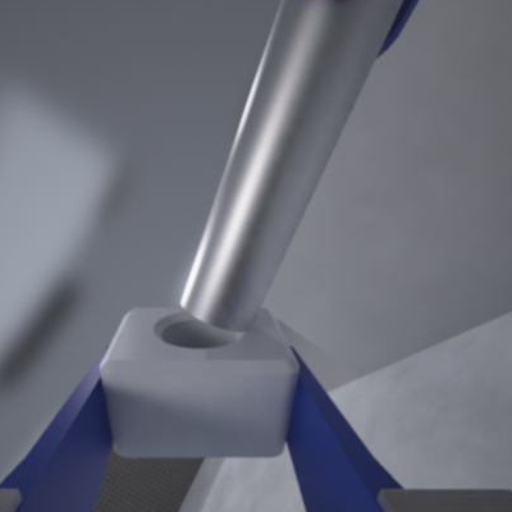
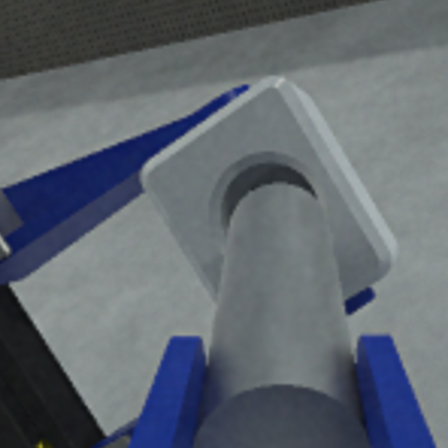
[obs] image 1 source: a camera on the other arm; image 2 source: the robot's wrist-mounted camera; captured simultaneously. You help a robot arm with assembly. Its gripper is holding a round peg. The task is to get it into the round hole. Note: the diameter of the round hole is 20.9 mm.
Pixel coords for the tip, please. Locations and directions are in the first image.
[216, 313]

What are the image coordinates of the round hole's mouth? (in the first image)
[199, 327]

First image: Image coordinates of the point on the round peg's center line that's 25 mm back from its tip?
[255, 216]

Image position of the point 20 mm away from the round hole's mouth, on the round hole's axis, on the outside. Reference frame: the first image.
[199, 250]

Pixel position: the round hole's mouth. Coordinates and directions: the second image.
[267, 215]

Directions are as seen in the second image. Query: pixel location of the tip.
[279, 232]

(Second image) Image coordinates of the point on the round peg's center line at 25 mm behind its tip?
[279, 280]

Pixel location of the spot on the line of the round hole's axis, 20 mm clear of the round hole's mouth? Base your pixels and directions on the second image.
[243, 218]

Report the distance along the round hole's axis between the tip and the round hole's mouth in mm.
3.7 mm

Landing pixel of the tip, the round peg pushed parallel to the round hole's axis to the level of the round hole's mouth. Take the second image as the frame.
[283, 231]

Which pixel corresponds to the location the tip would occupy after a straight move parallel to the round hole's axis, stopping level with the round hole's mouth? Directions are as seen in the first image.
[216, 325]

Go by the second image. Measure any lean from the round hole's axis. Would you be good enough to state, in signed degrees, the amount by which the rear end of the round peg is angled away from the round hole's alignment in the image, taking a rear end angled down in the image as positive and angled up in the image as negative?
+16°

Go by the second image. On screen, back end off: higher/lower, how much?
Lower, 16°

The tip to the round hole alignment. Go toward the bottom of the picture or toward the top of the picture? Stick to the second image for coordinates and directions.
Up

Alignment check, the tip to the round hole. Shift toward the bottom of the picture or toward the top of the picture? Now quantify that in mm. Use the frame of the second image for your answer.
3.4 mm up

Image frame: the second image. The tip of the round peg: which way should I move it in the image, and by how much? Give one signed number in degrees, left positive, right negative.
-11°

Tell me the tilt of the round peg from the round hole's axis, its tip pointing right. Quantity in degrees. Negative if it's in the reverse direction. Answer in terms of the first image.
-19

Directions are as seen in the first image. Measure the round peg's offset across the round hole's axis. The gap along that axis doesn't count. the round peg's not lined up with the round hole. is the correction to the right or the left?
to the left

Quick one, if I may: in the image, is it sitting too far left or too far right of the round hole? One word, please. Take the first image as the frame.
right
